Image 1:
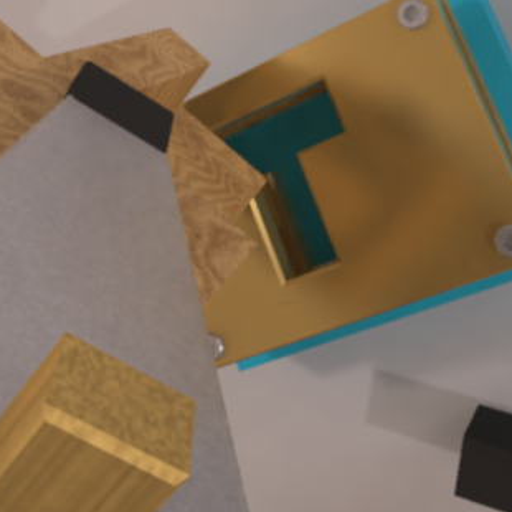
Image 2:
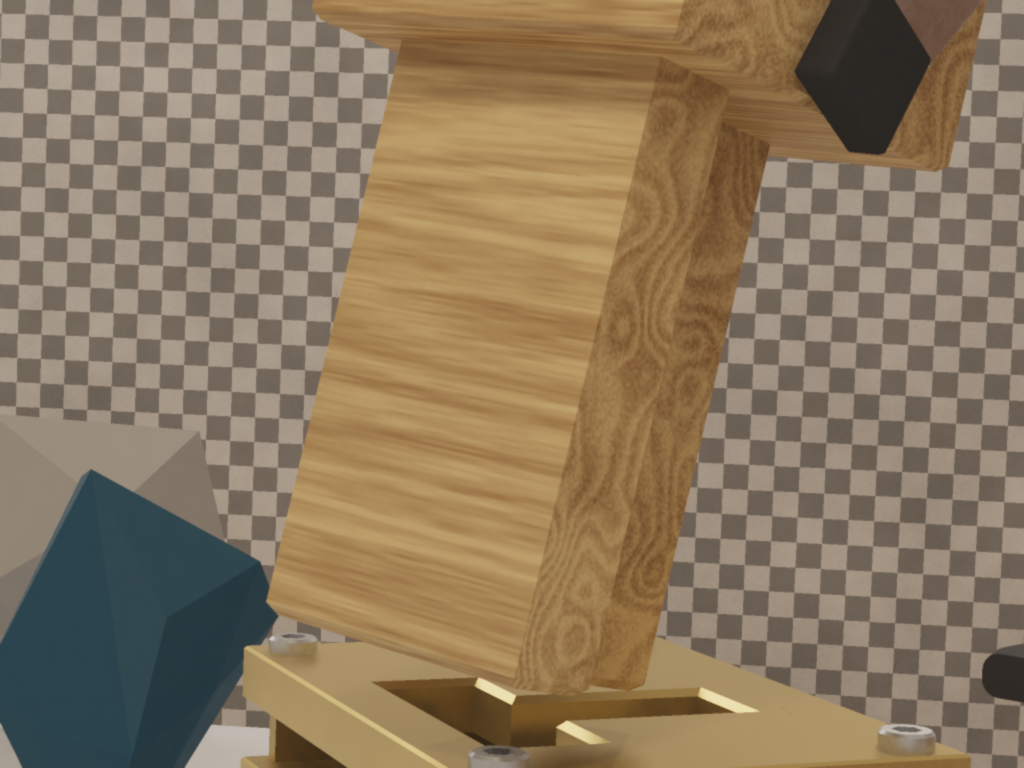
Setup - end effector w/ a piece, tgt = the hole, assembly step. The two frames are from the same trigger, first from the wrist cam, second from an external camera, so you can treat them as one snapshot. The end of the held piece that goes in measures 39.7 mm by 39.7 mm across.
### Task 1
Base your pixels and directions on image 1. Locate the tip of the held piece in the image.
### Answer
[188, 145]
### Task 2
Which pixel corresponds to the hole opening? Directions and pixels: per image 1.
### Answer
[279, 191]
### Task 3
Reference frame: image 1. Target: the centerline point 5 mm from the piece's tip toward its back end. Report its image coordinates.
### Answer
[180, 150]
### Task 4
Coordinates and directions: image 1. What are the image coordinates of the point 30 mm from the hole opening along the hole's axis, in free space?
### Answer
[223, 204]
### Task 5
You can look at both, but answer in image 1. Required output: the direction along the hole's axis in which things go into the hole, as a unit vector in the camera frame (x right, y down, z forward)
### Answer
[0.41, 0.01, 0.91]
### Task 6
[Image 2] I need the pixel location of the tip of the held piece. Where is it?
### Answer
[496, 665]
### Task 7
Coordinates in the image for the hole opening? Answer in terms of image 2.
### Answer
[582, 706]
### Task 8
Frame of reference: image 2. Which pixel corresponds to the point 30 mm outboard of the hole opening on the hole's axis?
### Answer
[591, 470]
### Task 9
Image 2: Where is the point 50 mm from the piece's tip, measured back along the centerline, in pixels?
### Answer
[593, 255]
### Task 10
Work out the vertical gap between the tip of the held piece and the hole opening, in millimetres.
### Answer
8.3 mm
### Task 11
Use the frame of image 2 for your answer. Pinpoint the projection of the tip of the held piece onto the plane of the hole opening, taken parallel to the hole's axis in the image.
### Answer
[493, 735]
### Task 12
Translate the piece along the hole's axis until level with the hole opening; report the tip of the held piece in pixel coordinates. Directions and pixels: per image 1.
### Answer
[204, 143]
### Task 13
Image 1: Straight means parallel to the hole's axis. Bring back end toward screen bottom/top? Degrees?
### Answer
Toward screen top, 12°
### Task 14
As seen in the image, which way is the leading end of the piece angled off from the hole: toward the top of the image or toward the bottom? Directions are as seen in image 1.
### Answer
top
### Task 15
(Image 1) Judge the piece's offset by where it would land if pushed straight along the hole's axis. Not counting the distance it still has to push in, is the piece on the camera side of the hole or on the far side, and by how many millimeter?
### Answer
On the far side, 17.9 mm.
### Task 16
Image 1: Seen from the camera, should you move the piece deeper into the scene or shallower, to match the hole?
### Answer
Shallower
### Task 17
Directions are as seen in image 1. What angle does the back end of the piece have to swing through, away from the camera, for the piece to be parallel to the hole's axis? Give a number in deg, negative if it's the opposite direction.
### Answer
4
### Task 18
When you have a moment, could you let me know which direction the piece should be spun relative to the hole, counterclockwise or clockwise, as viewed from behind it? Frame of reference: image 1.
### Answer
Clockwise
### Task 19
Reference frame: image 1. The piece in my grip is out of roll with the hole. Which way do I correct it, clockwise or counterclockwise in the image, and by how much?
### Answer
Clockwise, by 25°.
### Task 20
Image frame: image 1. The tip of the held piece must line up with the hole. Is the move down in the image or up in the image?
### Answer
down
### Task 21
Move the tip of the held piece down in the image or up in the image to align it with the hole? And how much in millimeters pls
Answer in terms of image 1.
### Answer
down, 13.8 mm
